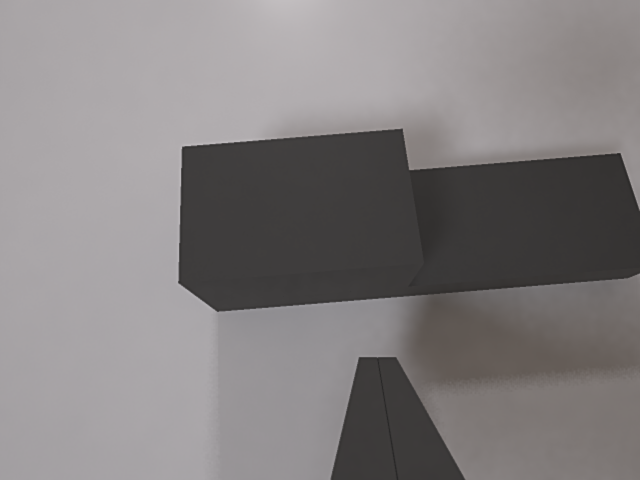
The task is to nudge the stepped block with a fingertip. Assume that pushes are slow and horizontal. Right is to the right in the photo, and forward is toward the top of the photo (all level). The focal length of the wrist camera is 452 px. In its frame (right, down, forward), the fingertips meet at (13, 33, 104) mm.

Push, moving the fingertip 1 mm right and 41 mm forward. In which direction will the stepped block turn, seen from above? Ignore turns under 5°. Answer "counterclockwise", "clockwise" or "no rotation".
no rotation
